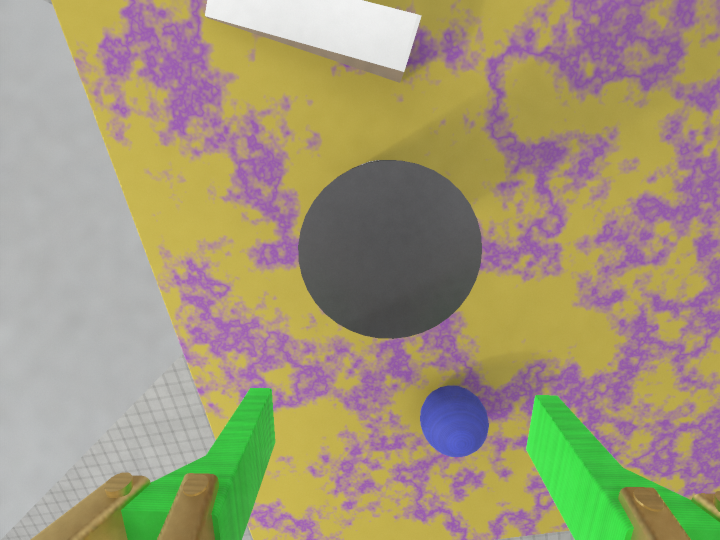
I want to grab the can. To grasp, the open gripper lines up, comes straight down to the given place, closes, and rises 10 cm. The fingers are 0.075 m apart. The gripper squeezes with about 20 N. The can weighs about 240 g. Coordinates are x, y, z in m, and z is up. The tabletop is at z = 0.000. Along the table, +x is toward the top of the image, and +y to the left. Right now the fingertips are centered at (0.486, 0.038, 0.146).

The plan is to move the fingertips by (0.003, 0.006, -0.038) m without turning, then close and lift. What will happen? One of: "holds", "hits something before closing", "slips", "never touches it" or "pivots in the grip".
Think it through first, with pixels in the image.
Open fingertips: (281, 344) and (474, 349)
Their height above the table: 0.108 m
Way in: clear.
Between the pads: nothing. They close 0.007 m to the side of it.
Answer: never touches it
